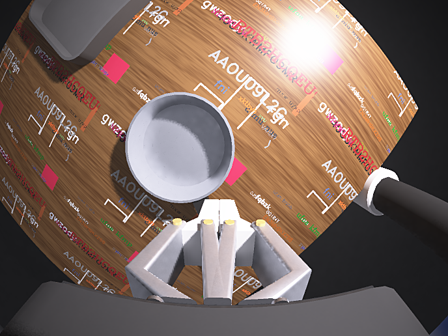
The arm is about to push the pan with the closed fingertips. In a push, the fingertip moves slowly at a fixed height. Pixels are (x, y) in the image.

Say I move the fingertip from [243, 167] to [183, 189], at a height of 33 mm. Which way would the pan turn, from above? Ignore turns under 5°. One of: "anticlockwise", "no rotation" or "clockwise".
clockwise
